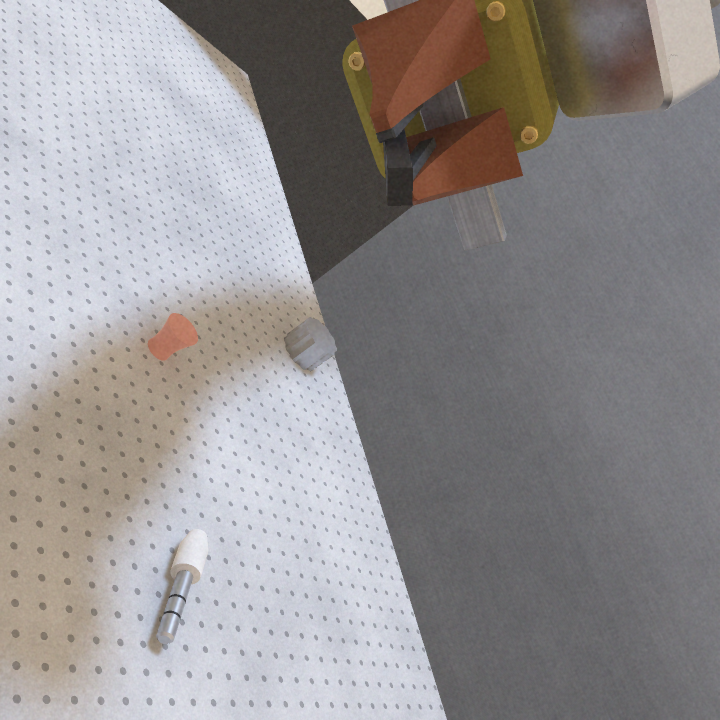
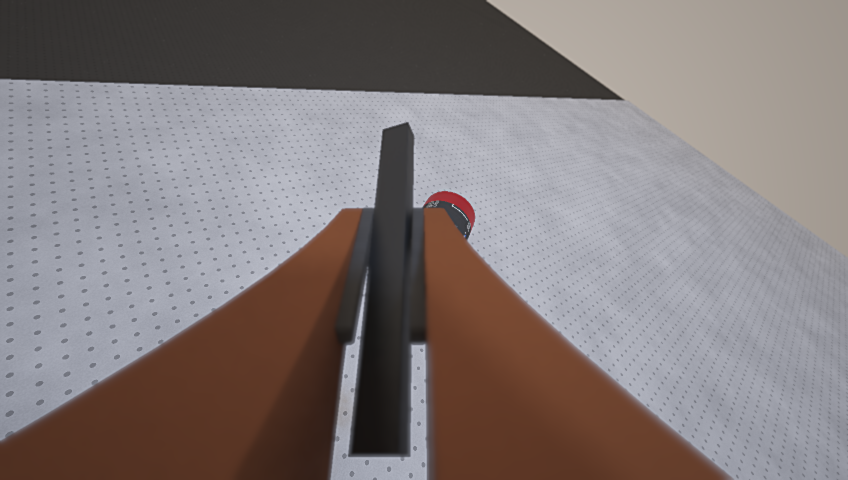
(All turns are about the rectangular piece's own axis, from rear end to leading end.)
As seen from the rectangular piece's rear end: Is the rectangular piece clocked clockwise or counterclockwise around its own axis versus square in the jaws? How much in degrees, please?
counterclockwise, 19°

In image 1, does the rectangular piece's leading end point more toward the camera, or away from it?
toward
